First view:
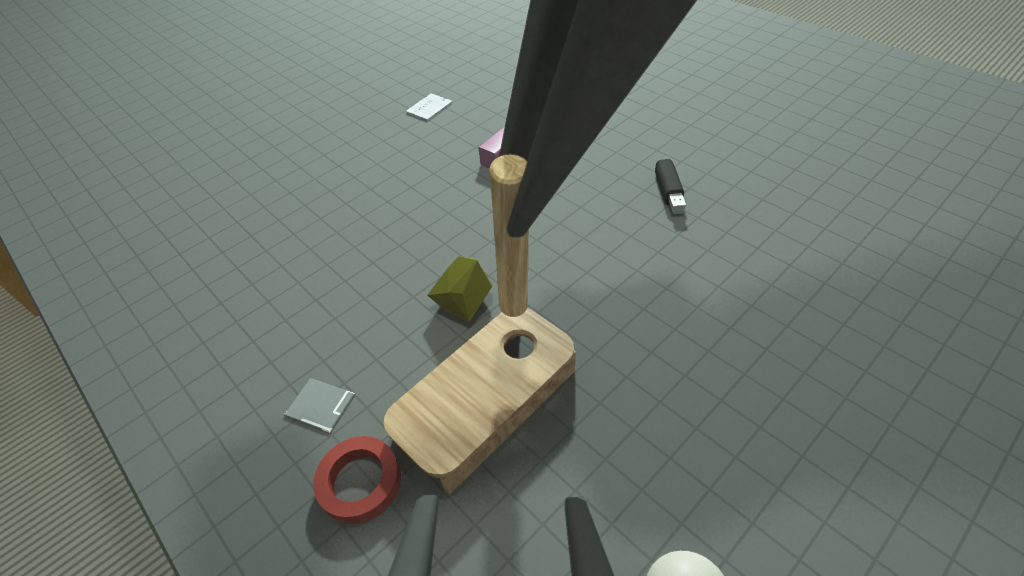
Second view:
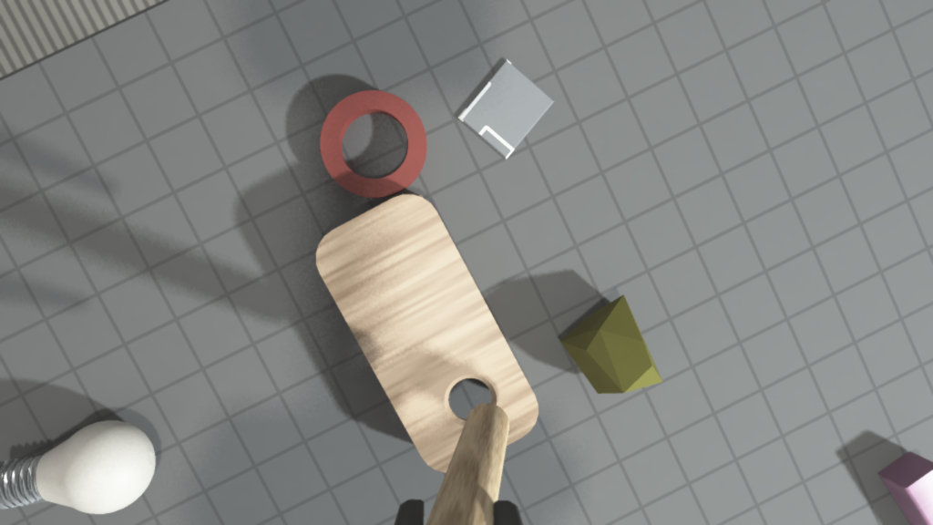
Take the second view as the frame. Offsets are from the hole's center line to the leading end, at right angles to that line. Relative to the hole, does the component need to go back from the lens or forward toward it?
Forward toward the lens, 1 mm.
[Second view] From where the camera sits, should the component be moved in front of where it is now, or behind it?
in front
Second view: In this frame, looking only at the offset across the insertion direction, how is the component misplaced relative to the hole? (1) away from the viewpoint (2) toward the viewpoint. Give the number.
1
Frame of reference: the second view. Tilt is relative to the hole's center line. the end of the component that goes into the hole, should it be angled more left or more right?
left
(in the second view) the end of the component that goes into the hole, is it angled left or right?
right
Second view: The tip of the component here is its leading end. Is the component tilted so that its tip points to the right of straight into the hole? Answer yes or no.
yes
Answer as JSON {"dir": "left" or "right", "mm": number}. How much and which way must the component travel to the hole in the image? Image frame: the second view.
{"dir": "left", "mm": 4}
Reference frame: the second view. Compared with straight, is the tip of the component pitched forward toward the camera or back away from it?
The tip is pitched back away from the camera.
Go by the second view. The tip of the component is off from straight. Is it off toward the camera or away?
away
